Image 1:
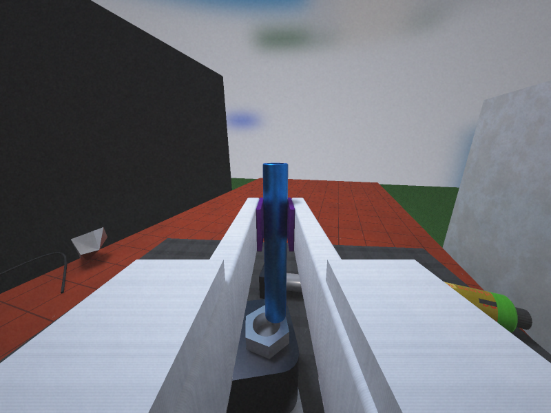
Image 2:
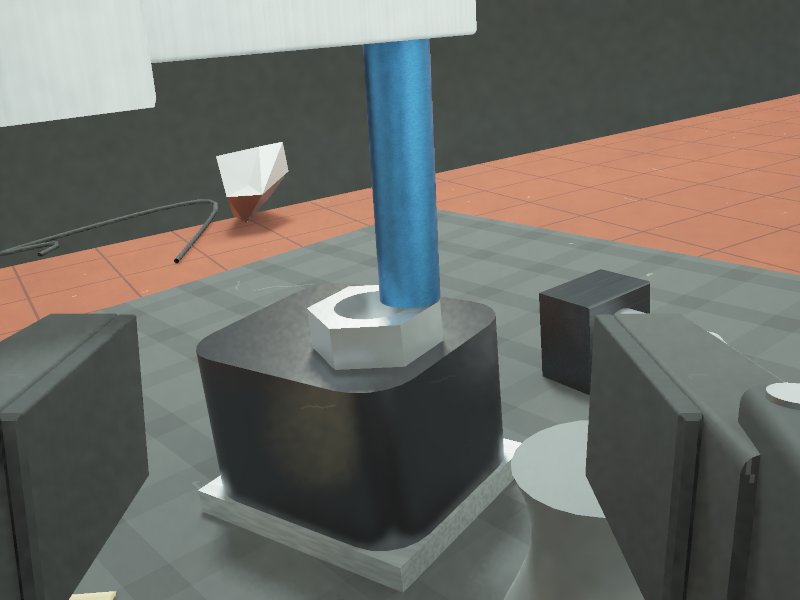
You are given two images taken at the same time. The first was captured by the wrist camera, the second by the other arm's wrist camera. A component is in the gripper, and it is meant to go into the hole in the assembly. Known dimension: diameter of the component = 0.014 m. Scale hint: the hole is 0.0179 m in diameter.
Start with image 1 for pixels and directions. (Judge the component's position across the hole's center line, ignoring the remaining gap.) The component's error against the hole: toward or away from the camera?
Away

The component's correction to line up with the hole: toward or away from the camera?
Toward

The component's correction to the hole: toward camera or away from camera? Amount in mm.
Toward camera, 6 mm.

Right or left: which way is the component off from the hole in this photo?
It's off to the right.

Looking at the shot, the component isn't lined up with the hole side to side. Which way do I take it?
Left

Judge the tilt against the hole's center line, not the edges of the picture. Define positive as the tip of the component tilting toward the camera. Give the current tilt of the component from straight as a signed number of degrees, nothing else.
3

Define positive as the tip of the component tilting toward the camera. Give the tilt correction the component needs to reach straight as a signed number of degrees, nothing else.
-3
